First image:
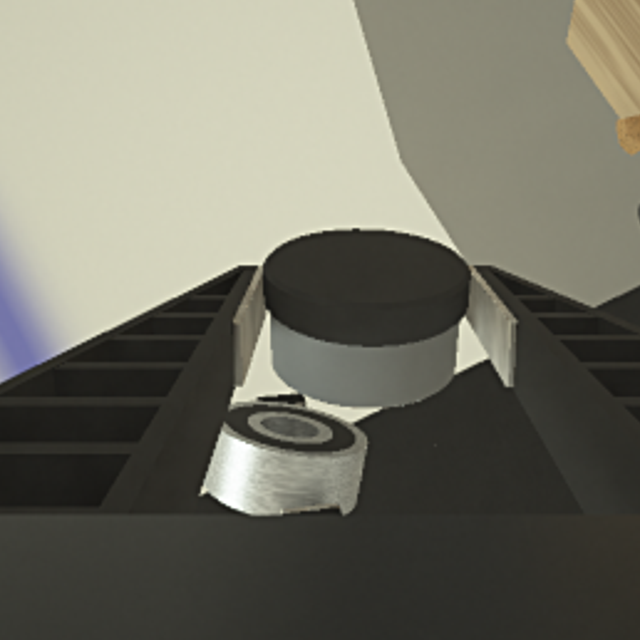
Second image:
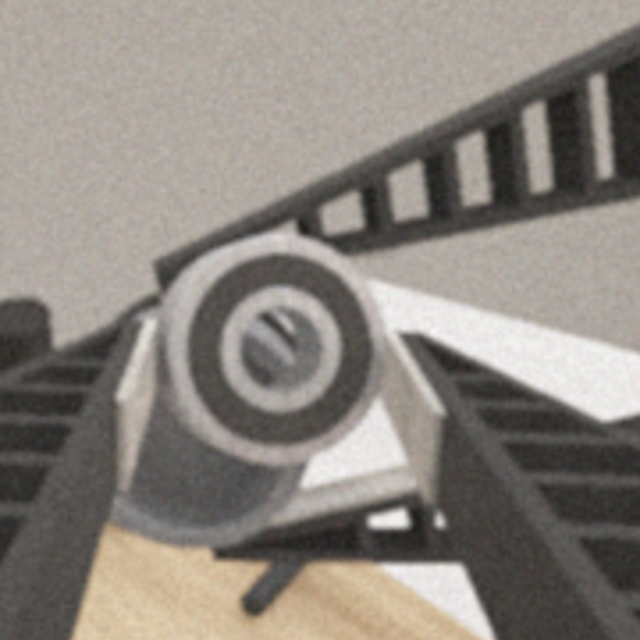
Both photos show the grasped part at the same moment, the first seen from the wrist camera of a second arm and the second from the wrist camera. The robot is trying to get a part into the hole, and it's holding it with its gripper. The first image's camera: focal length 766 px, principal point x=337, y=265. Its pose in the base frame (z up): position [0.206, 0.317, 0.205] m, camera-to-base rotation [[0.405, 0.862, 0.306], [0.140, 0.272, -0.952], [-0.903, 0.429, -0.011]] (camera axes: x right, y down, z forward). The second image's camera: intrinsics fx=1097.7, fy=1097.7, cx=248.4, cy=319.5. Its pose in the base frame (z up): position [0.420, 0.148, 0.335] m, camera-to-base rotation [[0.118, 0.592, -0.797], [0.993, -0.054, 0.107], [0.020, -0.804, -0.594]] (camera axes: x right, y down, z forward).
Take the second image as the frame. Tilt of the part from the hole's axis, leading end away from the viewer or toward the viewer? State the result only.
Away
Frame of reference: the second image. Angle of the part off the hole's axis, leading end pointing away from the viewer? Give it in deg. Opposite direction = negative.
13.1
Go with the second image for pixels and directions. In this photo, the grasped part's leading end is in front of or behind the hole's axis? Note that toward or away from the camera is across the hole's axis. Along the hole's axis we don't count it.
In front
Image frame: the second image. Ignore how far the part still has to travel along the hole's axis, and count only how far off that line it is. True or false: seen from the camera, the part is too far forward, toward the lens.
True
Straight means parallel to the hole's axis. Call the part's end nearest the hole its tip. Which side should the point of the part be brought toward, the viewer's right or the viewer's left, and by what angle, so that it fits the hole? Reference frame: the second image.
The viewer's right, 13.5°
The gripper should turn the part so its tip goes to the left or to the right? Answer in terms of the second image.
So the tip goes to the right.
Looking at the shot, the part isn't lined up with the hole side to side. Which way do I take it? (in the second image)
Left
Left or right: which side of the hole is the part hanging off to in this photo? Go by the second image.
right
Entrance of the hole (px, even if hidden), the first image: x=363, y=359
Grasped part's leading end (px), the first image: x=290, y=426
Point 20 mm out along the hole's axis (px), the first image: x=360, y=433
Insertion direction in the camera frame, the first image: [0.02, -0.93, -0.37]
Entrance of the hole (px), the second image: x=192, y=436
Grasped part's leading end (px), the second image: x=257, y=347
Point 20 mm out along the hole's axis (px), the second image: x=187, y=477
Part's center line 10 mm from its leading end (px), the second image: x=275, y=349
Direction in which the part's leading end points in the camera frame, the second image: [-0.25, 0.00, 0.97]
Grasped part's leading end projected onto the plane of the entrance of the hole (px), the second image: x=257, y=335
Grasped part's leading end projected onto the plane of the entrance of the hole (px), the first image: x=290, y=390
